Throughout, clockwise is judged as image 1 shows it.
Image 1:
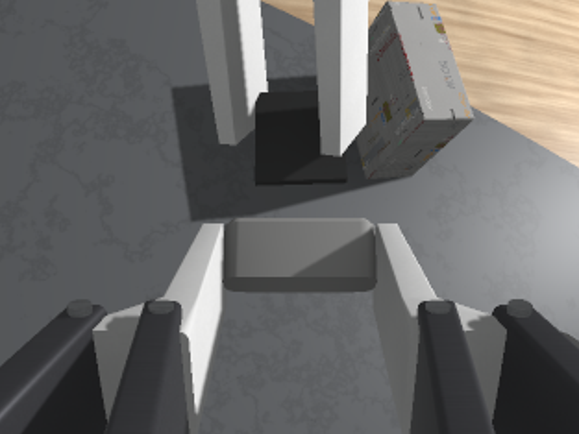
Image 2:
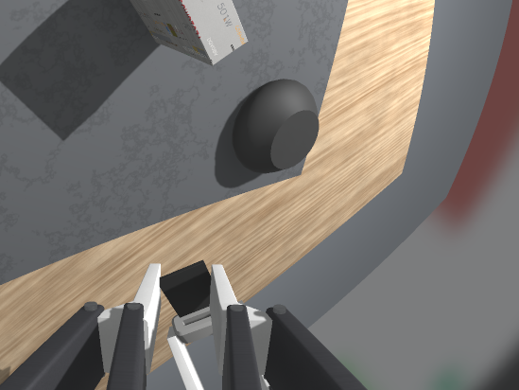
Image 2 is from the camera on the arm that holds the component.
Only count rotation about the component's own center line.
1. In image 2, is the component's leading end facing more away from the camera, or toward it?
away
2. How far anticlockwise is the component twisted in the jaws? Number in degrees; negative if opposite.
-13
